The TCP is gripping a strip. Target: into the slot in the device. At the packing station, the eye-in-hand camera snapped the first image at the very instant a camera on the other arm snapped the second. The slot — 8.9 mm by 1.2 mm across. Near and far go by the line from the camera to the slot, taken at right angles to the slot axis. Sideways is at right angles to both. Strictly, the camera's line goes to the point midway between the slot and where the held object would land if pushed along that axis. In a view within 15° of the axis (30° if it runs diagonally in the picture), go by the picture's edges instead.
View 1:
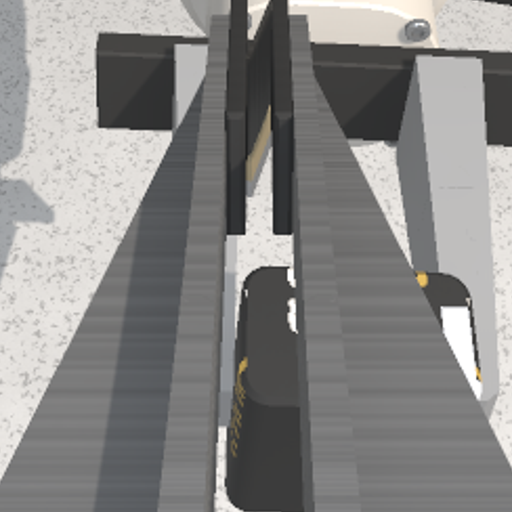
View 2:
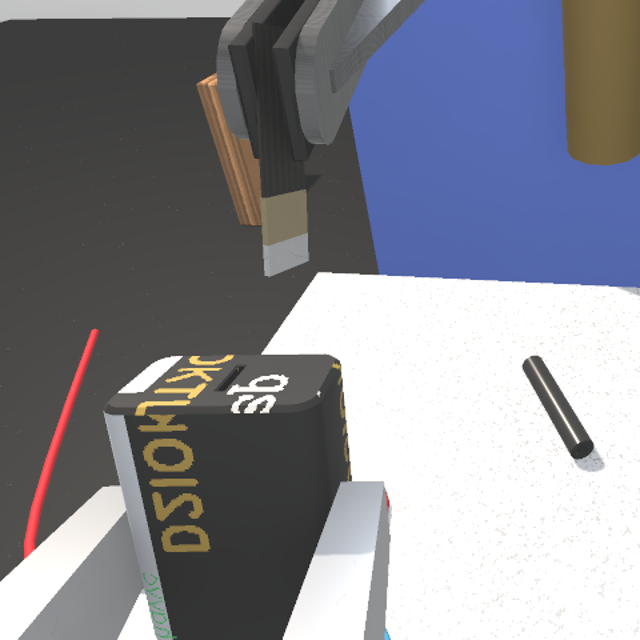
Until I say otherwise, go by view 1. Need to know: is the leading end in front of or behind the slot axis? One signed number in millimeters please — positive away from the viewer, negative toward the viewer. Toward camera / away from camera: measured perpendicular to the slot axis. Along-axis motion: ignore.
+8.6
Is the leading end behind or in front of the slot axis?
Behind
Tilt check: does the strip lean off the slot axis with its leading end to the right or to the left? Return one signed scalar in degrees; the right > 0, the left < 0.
+4
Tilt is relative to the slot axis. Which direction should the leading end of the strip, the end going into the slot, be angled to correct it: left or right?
left
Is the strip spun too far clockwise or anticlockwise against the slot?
clockwise
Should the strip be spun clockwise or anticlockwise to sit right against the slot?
anticlockwise
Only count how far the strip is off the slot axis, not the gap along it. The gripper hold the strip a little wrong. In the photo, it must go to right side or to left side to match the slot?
Right side
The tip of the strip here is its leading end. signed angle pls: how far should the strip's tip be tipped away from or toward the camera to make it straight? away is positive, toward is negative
-2°
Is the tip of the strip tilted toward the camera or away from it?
away
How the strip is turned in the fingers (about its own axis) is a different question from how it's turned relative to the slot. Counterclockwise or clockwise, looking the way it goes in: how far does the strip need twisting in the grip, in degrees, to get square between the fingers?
counterclockwise, 18 degrees
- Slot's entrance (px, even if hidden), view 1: (359, 336)
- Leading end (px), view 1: (259, 169)
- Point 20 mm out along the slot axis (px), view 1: (379, 267)
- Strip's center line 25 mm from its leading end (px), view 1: (259, 55)
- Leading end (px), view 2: (287, 268)
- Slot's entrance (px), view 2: (231, 377)
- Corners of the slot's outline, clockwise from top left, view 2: (238, 365), (245, 365), (223, 390), (215, 390)
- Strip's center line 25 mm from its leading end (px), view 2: (278, 70)
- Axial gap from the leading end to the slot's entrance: 21.9 mm
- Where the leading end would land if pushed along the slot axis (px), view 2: (304, 413)
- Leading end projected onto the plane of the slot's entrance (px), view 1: (249, 250)
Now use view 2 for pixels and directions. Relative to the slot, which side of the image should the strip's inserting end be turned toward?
Right
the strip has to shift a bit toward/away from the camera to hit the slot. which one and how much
away, 16.9 mm
